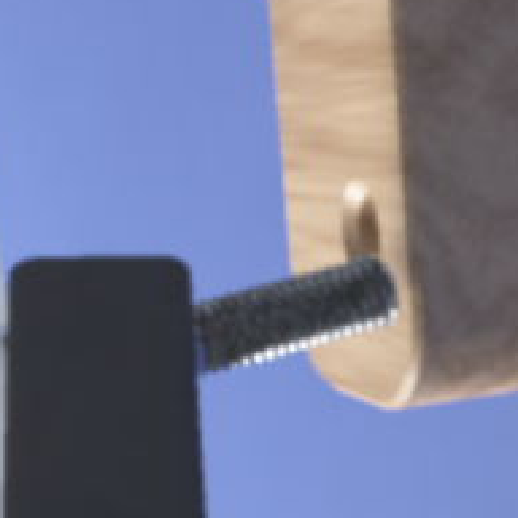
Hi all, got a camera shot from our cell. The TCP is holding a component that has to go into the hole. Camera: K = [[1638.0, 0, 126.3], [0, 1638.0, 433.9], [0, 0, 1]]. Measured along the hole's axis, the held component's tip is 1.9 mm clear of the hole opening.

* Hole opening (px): x=360, y=234
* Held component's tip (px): x=383, y=288
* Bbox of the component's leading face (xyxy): [367, 253, 399, 324]
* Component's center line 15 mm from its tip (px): x=207, y=337
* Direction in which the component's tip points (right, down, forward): [0.94, -0.27, 0.20]
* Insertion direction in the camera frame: [0.97, -0.14, 0.21]
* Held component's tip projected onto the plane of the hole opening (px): x=405, y=285
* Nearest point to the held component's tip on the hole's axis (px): x=339, y=237
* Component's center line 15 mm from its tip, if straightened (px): x=202, y=313
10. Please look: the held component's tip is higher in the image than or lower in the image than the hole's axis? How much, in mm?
Lower, 5 mm
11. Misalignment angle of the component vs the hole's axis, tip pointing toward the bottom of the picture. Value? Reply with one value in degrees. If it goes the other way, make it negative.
-7.2
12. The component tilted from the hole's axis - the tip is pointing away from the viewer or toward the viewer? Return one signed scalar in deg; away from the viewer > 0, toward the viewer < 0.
+0.6
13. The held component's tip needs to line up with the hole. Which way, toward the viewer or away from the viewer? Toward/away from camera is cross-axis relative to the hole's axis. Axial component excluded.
Away
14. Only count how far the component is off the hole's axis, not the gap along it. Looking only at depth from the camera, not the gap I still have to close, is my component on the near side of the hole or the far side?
It's on the near side.
